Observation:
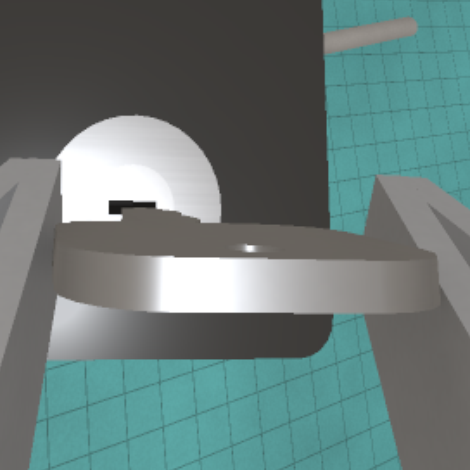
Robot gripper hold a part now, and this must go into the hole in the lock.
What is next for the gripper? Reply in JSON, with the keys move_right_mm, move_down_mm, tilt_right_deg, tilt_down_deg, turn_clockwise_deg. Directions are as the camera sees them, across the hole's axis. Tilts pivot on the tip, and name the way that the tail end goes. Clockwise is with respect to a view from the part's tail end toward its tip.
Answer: {"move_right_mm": 0.0, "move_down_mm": 0.0, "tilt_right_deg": 0, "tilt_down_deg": 0, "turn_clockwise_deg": 0}
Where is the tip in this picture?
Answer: (145, 214)
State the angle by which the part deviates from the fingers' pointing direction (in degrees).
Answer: 40
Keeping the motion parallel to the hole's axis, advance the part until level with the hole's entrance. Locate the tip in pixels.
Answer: (132, 208)
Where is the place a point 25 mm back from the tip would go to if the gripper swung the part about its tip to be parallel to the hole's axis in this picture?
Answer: (180, 232)
